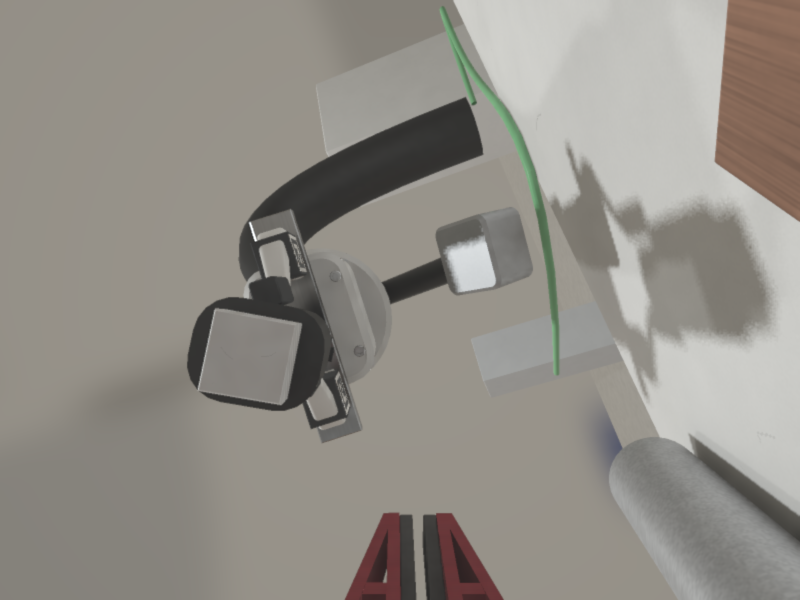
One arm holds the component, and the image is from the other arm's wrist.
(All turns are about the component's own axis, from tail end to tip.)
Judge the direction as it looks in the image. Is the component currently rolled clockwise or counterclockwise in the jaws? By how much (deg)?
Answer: clockwise, 29 degrees

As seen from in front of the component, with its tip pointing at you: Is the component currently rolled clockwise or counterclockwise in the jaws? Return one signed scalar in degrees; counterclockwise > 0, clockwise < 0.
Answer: -29

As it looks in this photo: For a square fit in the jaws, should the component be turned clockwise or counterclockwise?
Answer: counterclockwise

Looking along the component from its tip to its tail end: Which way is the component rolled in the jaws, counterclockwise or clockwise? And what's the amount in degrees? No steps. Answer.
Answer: clockwise, 29 degrees
